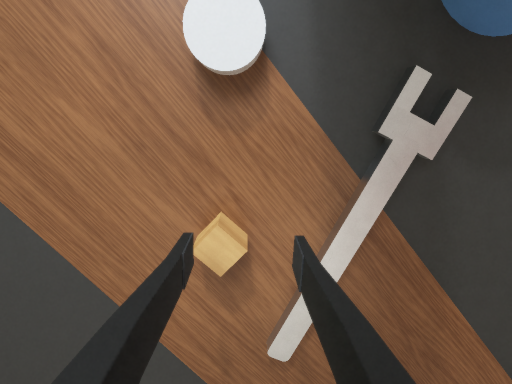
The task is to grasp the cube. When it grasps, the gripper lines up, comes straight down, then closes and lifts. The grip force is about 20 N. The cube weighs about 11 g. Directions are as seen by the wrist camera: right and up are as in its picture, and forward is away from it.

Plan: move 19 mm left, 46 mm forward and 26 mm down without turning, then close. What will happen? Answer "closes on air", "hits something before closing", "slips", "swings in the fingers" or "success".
slips
